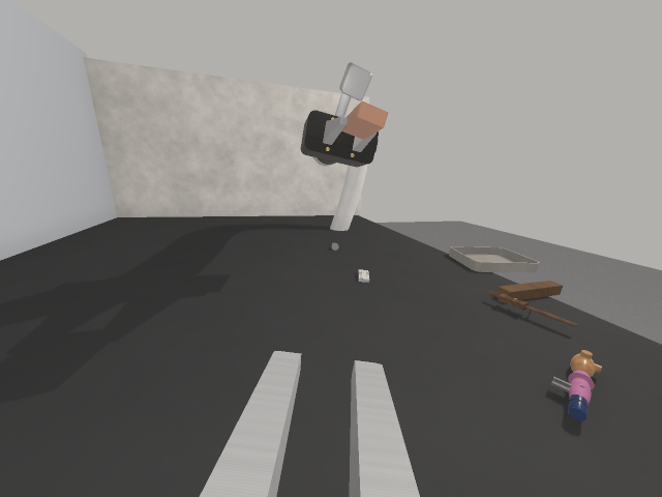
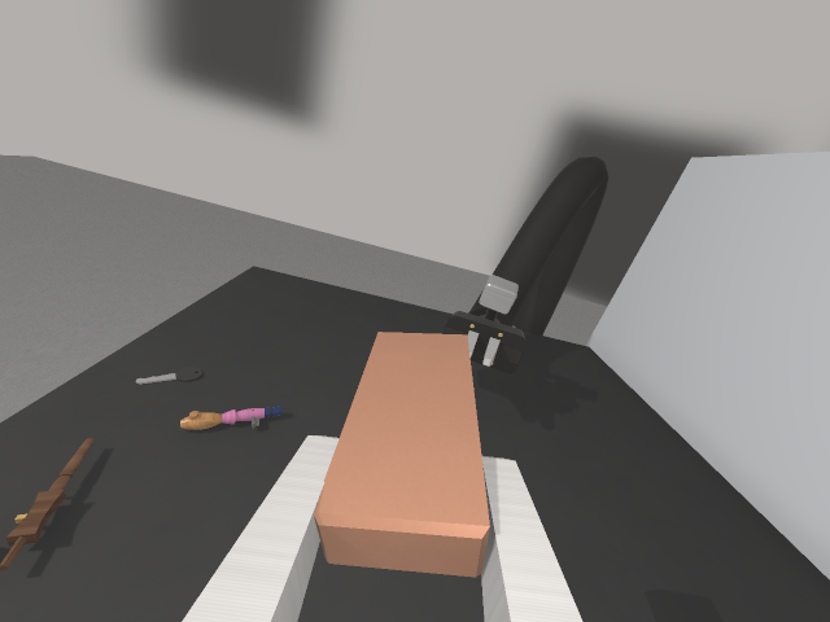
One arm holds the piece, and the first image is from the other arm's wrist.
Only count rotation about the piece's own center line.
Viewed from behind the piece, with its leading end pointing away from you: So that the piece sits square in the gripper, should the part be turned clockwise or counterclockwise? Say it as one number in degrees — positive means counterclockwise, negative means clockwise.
-6
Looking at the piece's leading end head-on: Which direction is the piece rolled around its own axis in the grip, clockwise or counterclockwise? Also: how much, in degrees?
Clockwise, 6°
